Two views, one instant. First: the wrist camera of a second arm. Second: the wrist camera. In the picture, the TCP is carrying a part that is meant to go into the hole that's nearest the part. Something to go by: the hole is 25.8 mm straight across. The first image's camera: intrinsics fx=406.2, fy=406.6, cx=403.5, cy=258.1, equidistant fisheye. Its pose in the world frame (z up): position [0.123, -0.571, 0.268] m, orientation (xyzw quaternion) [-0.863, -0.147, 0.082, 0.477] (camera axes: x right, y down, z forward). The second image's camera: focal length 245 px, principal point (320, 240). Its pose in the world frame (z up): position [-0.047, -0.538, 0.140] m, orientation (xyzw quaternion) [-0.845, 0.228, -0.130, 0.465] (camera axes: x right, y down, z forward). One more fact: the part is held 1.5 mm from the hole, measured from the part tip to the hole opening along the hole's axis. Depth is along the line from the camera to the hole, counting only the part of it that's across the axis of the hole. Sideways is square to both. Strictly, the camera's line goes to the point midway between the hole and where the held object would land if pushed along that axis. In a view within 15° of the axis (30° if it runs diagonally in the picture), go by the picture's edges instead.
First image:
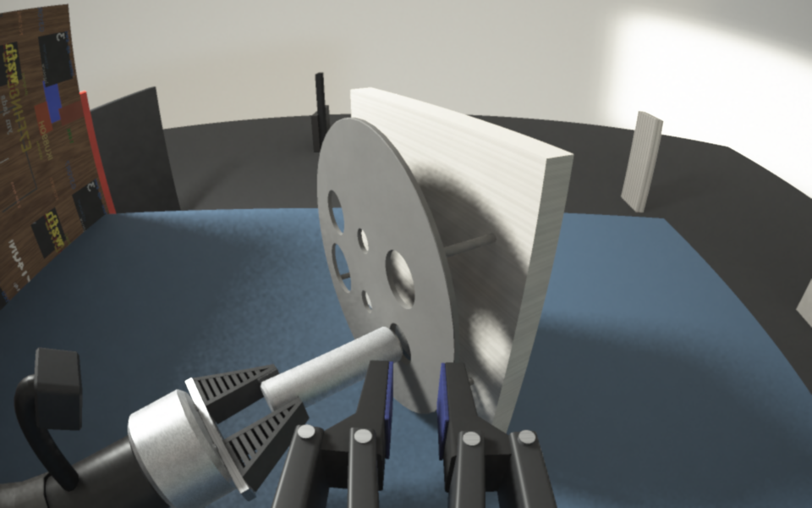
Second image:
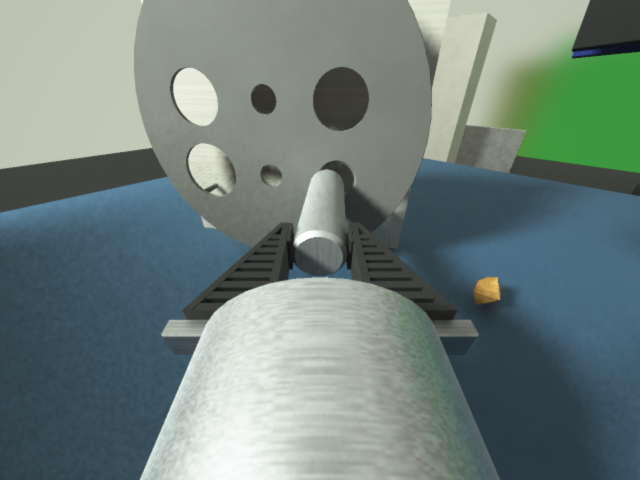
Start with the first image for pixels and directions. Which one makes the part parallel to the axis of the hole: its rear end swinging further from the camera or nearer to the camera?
further
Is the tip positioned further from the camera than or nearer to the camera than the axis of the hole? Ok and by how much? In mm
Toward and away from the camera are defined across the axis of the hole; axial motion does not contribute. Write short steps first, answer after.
The first image: tip at (392, 342), hole at (399, 344)
The second image: tip at (326, 185), hole at (336, 180)
Let g be the gap along the axis, d the offset away from the first image's camera, and s the offset downward in the first image
s ≈ -2.6 mm
In the first image it looks 4.1 mm out along the axis: 0.94 g + 0.34 d = 4.1
In the second image it looks 6.3 mm out along the axis: 0.34 g + 0.87 d + 0.36 s = 6.3
Solving: g = 1.6 mm, d = 7.7 mm
Answer: further, 7.7 mm
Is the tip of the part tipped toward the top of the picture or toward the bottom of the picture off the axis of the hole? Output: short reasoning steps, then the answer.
Tip at (392, 342)
50 mm back along its center line: (328, 374)
If it were straight, that would be at (324, 367)
The difference has a component of 7.6 px toward the bottom of the picture
At about 1.57 px/mm, that's 7.6 / 1.57 = 4.8 mm
Its rear end leans asin(4.8 / 50) = 6° that way, so its tip points toward the top of the picture
Answer: up
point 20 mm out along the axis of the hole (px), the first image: (372, 354)
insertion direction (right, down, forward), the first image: [0.87, -0.26, 0.41]
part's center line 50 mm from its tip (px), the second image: (323, 214)
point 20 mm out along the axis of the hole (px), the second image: (332, 189)
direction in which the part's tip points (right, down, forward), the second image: [0.06, -0.53, 0.84]
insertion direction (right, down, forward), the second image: [0.19, -0.52, 0.83]
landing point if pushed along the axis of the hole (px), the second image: (327, 184)
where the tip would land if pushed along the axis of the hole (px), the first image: (394, 341)
